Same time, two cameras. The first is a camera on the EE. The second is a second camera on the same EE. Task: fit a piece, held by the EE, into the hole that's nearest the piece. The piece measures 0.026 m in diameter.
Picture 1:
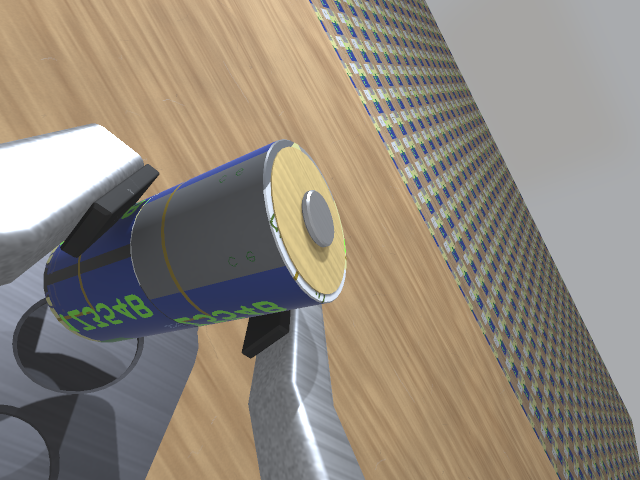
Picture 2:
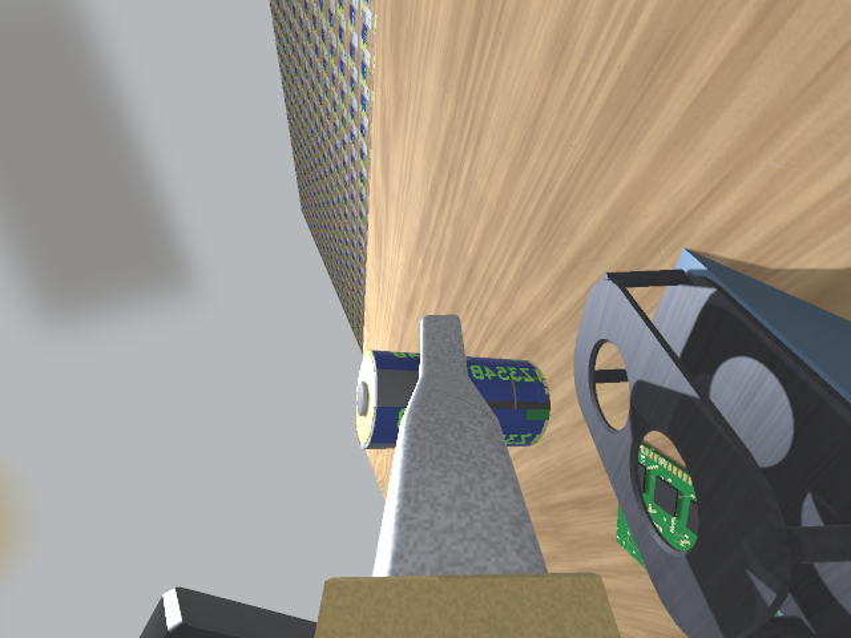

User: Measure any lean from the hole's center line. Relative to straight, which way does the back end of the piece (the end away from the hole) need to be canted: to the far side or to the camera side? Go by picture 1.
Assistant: Far side

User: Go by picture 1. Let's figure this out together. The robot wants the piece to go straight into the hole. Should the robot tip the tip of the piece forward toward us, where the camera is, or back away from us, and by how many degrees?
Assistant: Forward toward us, 11 degrees.

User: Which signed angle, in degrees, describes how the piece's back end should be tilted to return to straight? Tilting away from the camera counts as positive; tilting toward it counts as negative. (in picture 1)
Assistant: +11°

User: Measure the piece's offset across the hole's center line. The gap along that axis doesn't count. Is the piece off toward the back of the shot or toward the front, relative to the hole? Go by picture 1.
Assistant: Toward the front

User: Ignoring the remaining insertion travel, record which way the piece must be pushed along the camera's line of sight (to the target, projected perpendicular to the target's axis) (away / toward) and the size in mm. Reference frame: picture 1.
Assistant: Away, 1.9 mm

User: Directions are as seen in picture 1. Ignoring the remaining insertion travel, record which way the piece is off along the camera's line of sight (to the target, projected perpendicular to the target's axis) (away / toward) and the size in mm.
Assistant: Toward, 1.9 mm

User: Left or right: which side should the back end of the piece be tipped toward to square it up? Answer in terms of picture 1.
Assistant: Left

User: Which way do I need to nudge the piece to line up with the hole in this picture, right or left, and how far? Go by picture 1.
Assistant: Right, 4.1 mm
